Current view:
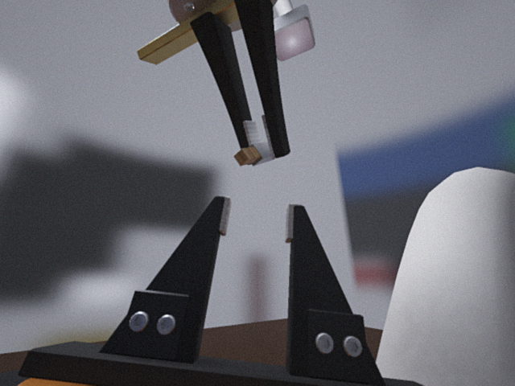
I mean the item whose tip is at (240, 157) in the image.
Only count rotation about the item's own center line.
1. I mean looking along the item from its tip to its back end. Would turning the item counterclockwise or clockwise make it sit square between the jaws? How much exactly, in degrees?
23 degrees clockwise
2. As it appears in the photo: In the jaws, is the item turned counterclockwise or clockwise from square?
Counterclockwise
